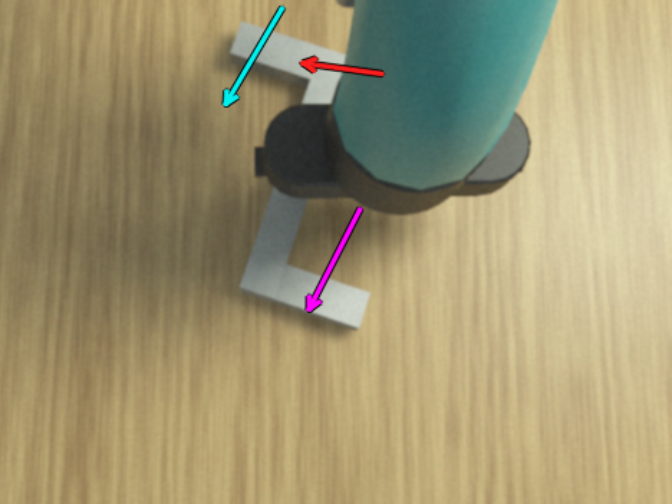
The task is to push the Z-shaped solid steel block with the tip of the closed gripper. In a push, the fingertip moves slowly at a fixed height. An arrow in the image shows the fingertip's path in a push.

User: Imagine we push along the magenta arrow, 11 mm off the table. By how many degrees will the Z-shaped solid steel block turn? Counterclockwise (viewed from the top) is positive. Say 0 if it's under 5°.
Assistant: -8
